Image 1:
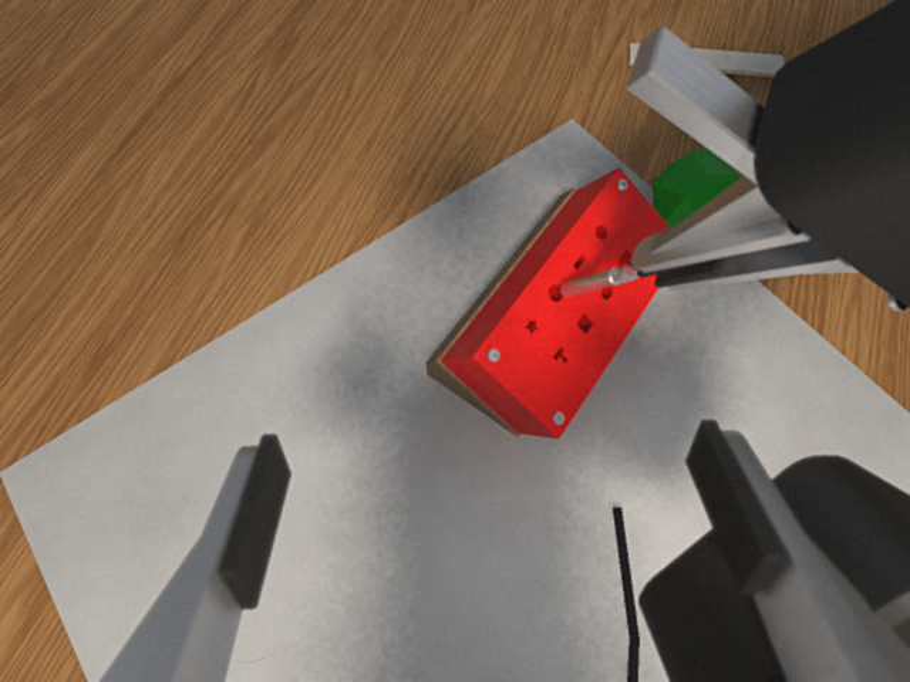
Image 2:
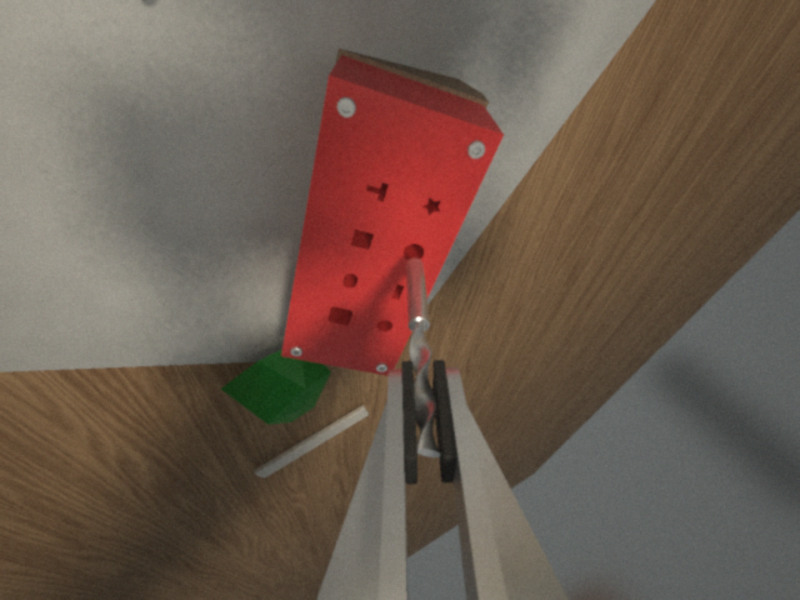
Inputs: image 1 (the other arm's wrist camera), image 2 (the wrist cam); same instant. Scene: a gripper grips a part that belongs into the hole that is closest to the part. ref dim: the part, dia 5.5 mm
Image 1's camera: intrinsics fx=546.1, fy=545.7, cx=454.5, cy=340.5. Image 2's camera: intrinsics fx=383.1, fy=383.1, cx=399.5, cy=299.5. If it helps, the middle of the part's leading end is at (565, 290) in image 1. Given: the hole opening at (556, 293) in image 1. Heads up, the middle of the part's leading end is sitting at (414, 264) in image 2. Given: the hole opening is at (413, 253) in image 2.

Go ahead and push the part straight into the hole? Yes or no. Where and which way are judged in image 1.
Yes. It's lined up and straight, so push it straight in.
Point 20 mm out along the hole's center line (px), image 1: (589, 283)
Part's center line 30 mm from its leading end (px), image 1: (621, 274)
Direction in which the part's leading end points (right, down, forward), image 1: [-0.41, 0.08, 0.91]
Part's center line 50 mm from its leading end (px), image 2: (424, 402)
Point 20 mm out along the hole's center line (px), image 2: (416, 292)
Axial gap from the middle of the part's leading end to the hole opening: 6.1 mm
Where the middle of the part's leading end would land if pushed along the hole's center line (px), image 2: (413, 253)
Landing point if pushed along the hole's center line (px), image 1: (556, 292)
